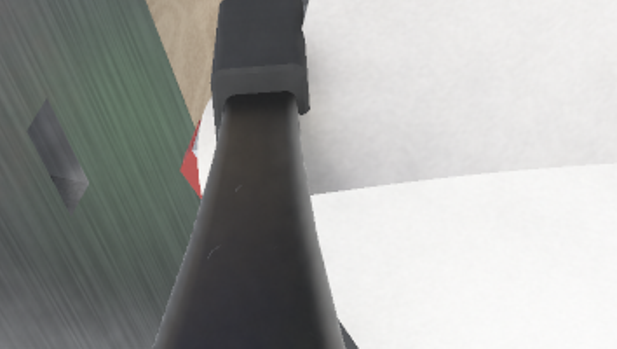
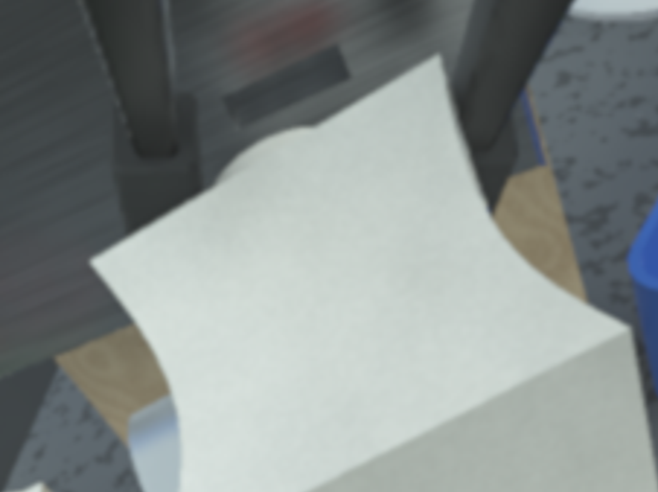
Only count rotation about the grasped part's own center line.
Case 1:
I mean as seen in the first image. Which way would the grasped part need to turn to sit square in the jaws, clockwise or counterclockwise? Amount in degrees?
Clockwise, 25.1 degrees

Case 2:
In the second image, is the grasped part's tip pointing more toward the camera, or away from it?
Away
